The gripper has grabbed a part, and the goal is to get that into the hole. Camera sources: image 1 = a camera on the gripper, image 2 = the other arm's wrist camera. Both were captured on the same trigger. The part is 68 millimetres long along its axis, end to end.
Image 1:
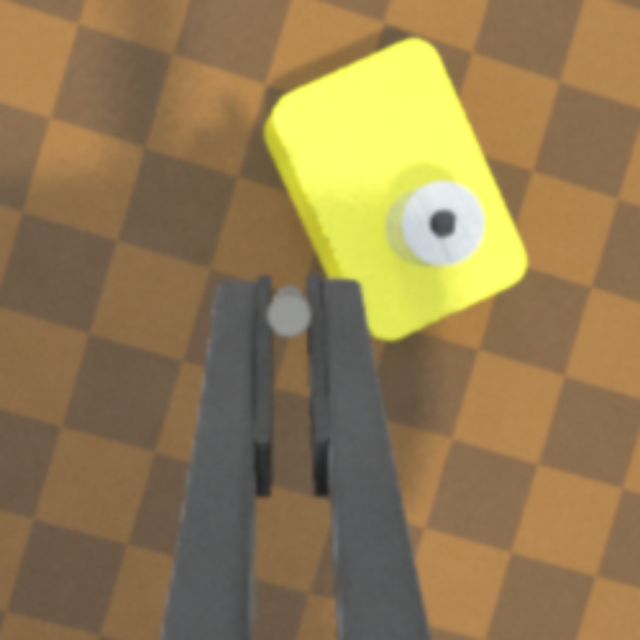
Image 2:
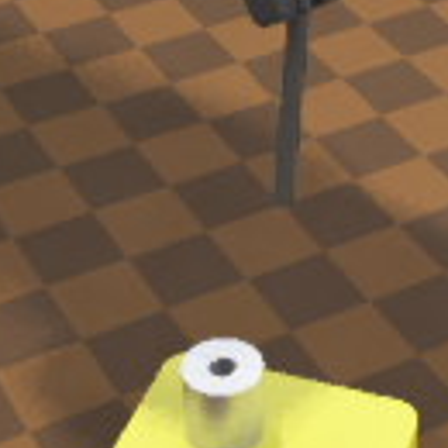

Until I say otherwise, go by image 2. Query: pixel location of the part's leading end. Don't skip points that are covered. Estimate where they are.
(283, 201)
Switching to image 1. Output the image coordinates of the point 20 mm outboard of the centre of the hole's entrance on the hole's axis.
(474, 218)
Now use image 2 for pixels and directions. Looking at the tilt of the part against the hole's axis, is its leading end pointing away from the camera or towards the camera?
Towards
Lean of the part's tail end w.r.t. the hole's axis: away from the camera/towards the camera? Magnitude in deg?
4.2° away
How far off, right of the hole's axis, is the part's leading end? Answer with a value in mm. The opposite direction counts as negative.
12
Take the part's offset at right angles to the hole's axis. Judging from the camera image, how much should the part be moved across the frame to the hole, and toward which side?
12 mm toward the left
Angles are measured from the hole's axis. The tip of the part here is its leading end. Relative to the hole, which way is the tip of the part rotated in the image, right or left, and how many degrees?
Left, 4.6 degrees
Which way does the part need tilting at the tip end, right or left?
Right
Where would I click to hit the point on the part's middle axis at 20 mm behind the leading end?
(290, 114)
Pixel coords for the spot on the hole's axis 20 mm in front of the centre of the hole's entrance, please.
(219, 283)
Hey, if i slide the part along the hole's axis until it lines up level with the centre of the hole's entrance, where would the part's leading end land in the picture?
(283, 260)
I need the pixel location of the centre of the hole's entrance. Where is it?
(222, 366)
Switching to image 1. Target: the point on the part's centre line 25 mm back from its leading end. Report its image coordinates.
(289, 303)
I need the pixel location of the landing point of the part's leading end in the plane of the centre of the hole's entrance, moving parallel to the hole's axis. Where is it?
(279, 296)
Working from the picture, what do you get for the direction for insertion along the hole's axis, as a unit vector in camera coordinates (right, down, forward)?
[-0.10, -0.04, 0.99]
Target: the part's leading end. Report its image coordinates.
(289, 298)
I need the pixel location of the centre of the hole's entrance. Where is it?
(443, 223)
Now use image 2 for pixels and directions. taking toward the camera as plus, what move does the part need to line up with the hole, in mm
+31 mm
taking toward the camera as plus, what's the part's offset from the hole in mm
-31 mm
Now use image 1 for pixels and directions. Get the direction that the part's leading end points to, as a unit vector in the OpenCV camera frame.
[0.01, -0.03, 1.00]
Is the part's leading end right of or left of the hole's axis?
Left
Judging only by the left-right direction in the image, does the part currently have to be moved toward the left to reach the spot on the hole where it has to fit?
No
